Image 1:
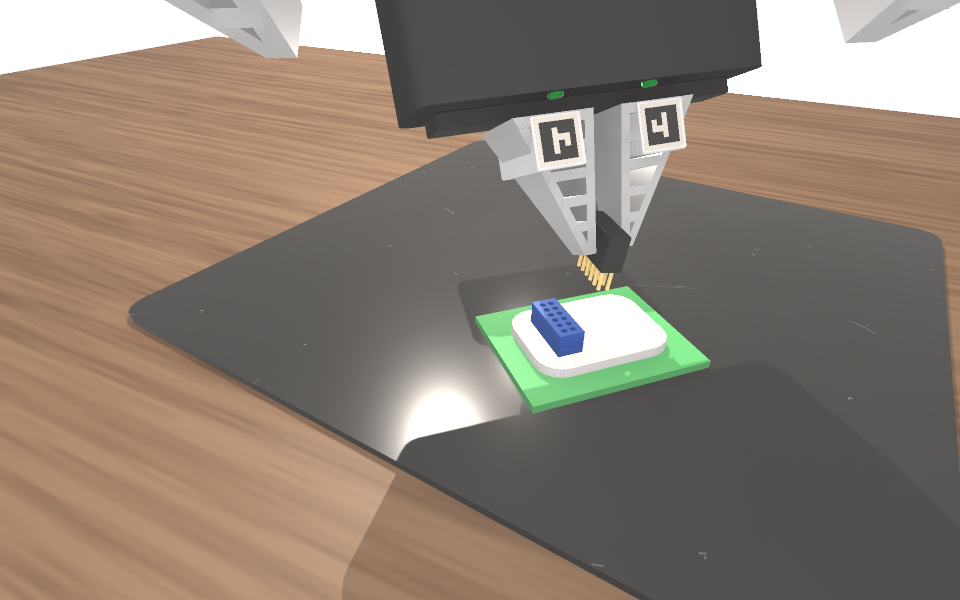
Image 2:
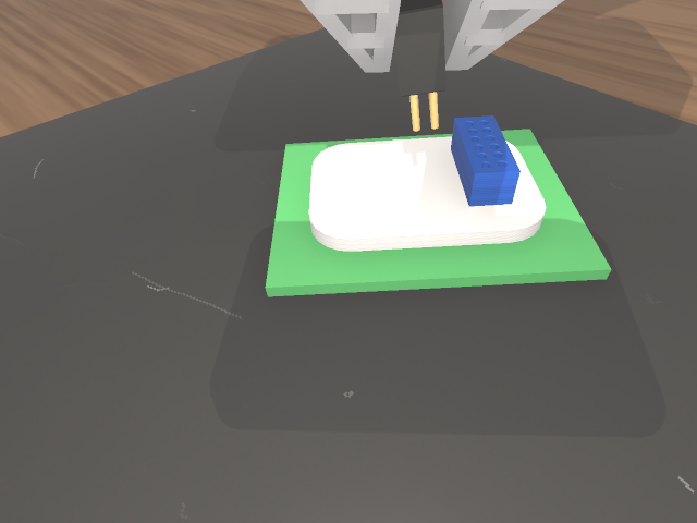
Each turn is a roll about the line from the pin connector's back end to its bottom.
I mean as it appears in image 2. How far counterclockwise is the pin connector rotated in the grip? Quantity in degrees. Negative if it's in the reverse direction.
-6
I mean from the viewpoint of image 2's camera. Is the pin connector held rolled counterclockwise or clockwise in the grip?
clockwise
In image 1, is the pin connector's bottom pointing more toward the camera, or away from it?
away
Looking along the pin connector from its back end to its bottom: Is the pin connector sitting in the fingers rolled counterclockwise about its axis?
no
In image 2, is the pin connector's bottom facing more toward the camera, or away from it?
away
